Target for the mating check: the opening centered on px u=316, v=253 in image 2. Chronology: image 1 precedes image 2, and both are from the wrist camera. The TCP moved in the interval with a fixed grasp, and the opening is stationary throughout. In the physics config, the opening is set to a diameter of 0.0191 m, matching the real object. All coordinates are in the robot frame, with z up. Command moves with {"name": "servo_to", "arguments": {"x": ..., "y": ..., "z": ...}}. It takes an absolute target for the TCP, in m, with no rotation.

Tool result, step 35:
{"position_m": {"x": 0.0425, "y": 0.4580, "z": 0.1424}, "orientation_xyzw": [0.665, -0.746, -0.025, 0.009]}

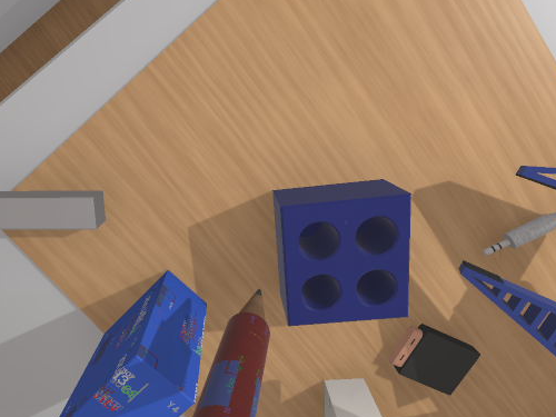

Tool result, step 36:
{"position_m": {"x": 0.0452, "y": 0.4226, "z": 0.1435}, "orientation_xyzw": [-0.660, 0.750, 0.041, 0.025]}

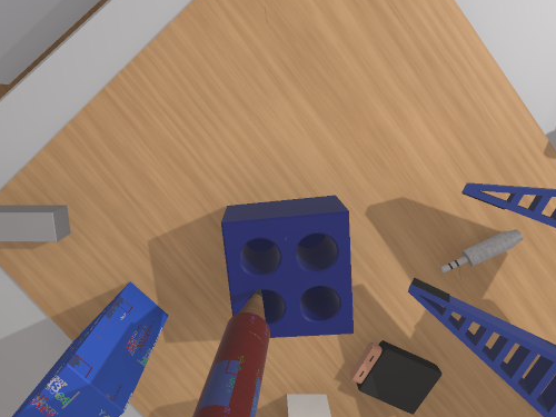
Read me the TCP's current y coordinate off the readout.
0.4226
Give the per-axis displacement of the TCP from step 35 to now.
{"x": 0.0027, "y": -0.0354, "z": 0.0011}
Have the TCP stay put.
{"name": "servo_to", "arguments": {"x": 0.0452, "y": 0.4226, "z": 0.1435}}
